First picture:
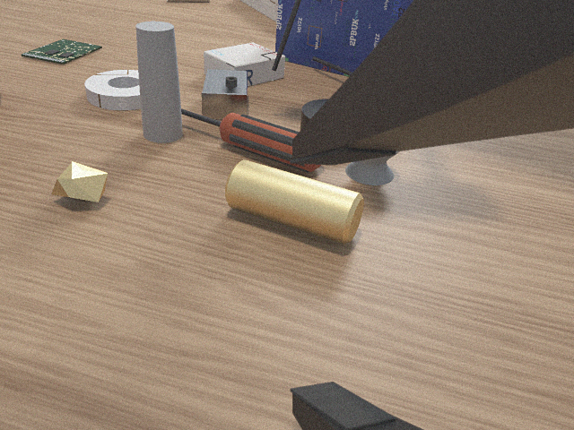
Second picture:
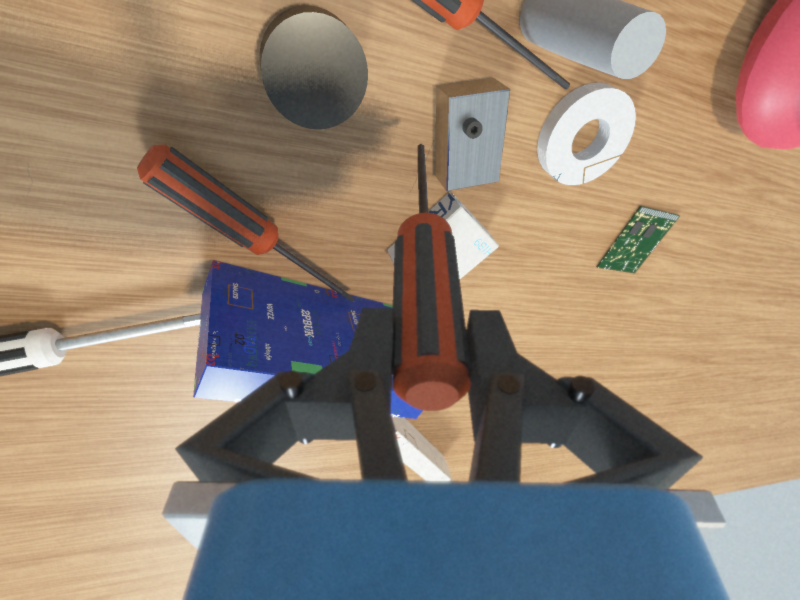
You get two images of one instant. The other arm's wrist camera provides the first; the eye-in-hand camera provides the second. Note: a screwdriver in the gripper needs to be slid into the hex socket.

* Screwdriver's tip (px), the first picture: (273, 70)
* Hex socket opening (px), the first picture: (231, 78)
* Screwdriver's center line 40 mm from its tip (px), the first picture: (295, 9)
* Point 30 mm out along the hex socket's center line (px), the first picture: (231, 31)
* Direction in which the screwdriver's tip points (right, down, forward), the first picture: [-0.34, 0.80, 0.49]
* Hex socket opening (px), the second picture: (474, 130)
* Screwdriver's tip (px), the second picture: (420, 147)
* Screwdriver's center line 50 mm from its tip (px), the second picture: (423, 210)
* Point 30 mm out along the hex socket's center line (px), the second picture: (503, 157)
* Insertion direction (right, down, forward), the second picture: [-0.27, -0.66, 0.70]
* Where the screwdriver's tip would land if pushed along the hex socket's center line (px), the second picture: (416, 141)
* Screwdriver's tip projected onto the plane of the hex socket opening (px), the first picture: (273, 80)
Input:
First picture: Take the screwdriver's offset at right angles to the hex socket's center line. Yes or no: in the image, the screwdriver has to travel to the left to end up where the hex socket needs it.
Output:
Yes
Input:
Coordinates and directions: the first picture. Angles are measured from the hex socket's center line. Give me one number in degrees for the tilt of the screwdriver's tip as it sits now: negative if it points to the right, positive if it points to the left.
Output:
+16°
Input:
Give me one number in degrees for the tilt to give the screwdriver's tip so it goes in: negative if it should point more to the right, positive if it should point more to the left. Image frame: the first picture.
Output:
-16°
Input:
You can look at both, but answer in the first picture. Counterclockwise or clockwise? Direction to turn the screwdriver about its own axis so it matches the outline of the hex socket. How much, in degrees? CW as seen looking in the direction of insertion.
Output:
Can't tell exactly from this view: somewhere between 12° clockwise and 22° counterclockwise. A closer look or another angle would help.
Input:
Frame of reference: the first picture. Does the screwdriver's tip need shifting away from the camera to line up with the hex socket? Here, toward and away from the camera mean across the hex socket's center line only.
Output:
No
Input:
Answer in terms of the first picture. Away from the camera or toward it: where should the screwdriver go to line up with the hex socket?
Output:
Toward it
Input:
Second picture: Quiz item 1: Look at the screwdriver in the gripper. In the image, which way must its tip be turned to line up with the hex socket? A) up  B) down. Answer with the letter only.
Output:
B
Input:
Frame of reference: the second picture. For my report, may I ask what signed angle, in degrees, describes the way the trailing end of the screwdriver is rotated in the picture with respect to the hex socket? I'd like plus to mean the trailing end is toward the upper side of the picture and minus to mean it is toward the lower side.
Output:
-2°
